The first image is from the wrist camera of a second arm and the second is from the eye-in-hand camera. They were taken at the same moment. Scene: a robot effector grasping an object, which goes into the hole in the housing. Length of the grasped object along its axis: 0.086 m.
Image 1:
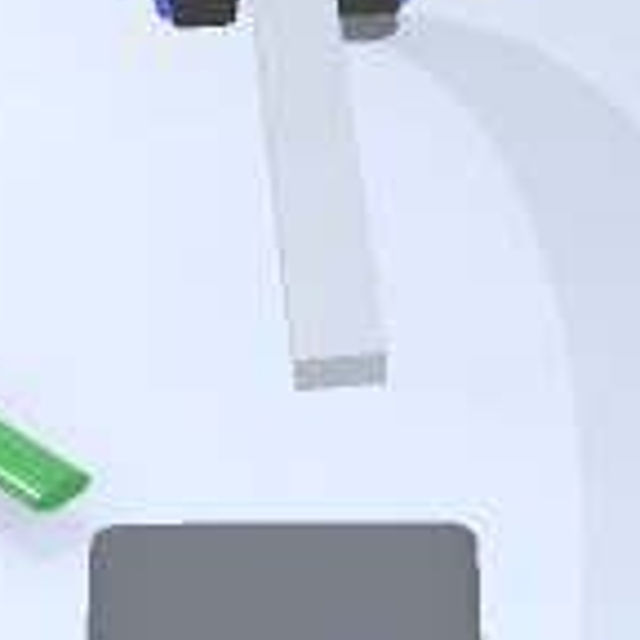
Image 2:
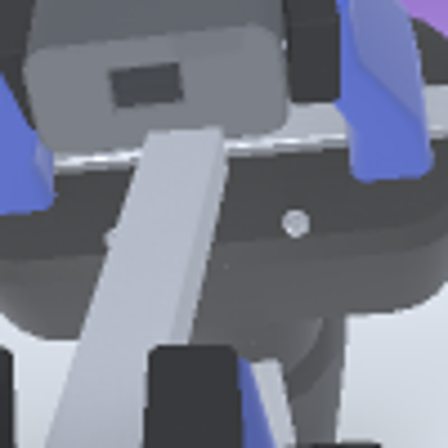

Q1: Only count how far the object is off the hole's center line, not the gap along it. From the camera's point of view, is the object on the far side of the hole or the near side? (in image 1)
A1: The far side
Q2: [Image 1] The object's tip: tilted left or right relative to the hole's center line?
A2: right
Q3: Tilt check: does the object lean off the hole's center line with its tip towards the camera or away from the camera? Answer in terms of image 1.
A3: towards
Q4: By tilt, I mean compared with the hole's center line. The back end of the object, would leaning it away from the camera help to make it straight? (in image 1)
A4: No
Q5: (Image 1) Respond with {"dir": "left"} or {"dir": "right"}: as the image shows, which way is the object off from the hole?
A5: {"dir": "right"}
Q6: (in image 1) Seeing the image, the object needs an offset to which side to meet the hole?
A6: The left
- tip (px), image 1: [340, 372]
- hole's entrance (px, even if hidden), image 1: [274, 555]
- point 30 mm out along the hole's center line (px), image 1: [275, 271]
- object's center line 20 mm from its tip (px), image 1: [320, 210]
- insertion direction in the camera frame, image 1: [0.02, 0.97, -0.26]
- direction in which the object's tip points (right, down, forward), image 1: [0.13, 0.92, -0.38]
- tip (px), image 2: [188, 151]
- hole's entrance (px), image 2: [146, 87]
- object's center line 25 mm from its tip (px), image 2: [157, 259]
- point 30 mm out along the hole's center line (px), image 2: [137, 223]
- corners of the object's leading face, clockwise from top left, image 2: [148, 132], [221, 127], [228, 169], [155, 174]
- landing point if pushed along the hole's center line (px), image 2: [190, 62]
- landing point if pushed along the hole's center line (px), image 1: [342, 564]
